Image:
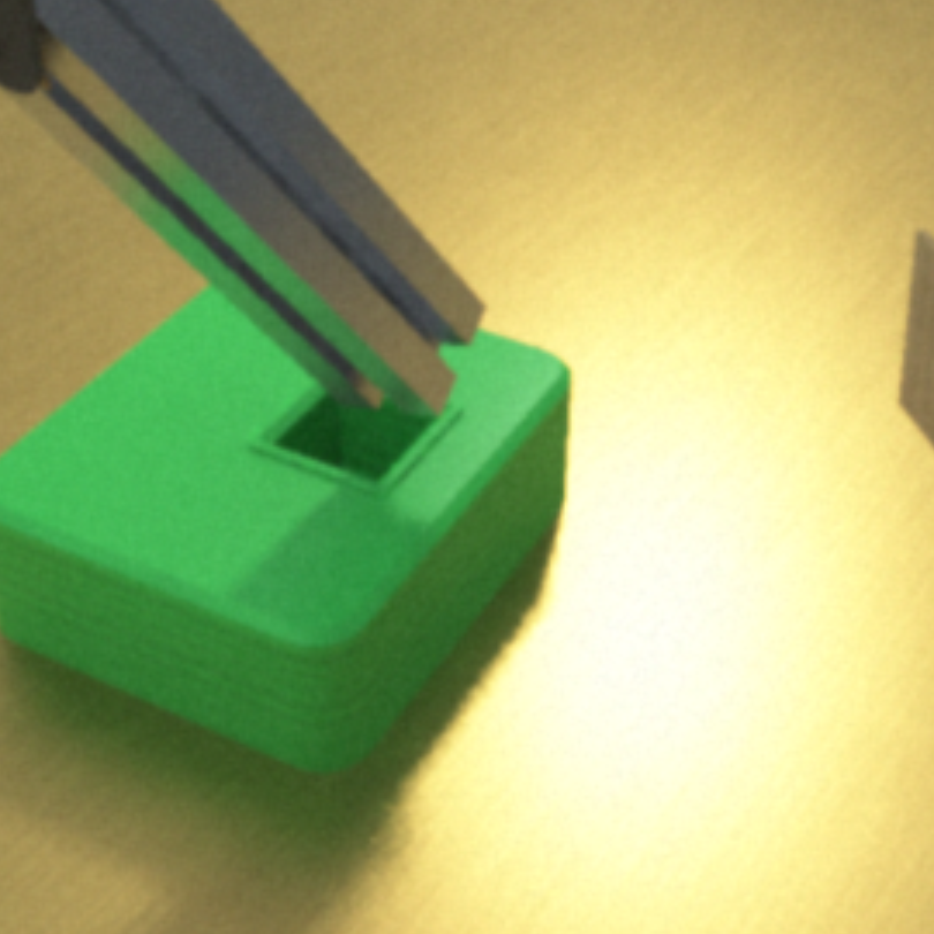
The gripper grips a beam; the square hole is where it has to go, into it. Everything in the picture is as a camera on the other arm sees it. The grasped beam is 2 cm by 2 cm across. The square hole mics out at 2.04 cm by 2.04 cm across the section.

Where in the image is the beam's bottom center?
(413, 356)
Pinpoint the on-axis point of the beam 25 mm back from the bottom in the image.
(328, 268)
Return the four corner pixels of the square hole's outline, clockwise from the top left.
(270, 436), (337, 373), (440, 408), (376, 475)
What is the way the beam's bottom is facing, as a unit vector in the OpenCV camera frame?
[0.48, 0.48, 0.73]
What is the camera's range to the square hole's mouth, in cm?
29.3 cm
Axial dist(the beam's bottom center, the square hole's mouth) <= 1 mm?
no
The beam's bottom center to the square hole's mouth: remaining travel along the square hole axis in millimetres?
17 mm
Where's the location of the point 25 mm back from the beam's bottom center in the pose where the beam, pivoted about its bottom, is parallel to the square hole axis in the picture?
(411, 220)
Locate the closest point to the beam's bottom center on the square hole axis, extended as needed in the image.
(352, 339)
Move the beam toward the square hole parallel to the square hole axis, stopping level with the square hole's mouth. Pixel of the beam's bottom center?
(415, 439)
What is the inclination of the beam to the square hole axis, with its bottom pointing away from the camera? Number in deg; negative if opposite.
16.3
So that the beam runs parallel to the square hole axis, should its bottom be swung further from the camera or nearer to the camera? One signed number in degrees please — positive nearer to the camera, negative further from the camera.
16.3
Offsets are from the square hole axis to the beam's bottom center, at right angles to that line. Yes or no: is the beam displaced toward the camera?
Yes
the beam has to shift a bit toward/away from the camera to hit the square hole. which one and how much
away, 5 mm
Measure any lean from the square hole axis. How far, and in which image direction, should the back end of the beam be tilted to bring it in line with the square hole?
30.2° to the right
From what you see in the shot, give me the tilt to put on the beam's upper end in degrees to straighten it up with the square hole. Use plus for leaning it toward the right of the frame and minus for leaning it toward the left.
30.2°
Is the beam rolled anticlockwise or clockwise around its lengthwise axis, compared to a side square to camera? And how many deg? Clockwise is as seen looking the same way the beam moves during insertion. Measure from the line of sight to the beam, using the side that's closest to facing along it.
30.4° anticlockwise
